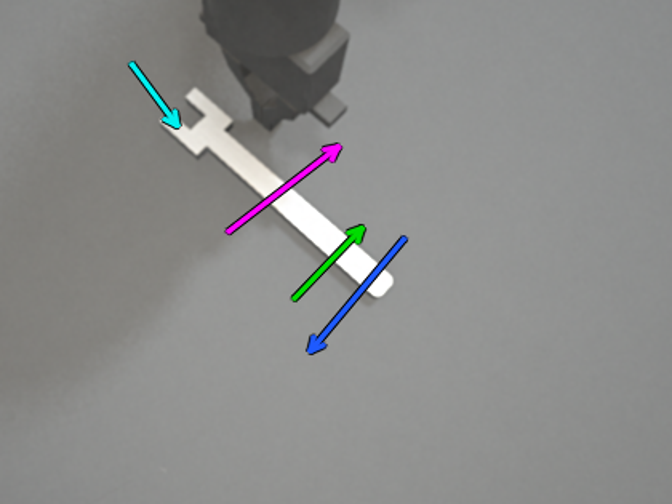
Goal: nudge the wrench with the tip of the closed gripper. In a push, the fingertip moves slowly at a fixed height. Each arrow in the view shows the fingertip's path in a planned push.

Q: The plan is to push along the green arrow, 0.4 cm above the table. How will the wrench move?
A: It slides, and turns counterclockwise by about 20° (seen from above).
